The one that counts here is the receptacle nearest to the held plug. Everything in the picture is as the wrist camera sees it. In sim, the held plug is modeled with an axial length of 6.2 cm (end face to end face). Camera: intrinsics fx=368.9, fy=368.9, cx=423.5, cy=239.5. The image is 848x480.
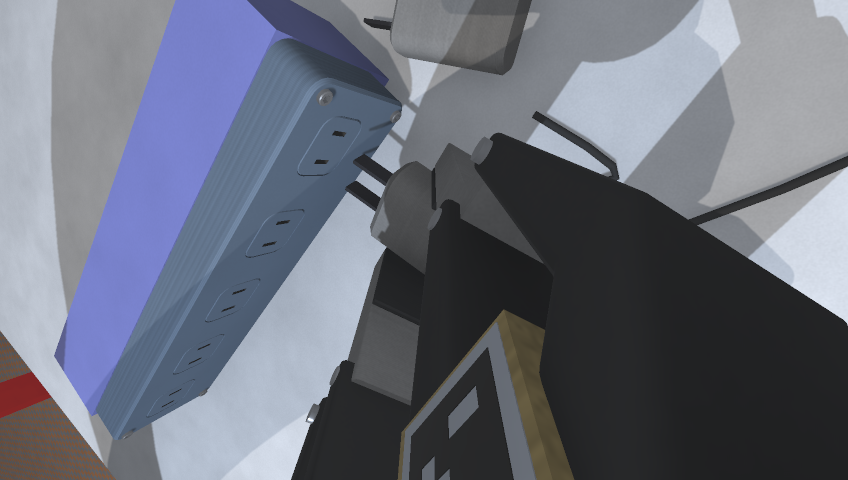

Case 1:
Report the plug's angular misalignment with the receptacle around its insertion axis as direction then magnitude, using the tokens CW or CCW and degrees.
CCW 20
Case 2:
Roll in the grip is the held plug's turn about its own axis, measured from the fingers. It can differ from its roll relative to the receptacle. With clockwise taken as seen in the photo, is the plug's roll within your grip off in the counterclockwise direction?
Yes
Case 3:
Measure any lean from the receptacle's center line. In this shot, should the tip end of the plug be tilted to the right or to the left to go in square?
It should be tilted to the right.
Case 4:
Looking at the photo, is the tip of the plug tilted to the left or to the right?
To the left.
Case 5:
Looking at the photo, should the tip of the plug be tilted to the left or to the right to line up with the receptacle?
To the right.
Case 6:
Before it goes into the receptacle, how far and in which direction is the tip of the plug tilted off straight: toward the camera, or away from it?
4° toward the camera
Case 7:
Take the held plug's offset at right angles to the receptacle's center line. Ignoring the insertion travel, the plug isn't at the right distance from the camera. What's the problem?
It's too far from the camera.
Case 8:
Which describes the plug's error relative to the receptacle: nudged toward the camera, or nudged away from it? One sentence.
It's nudged away from the camera.
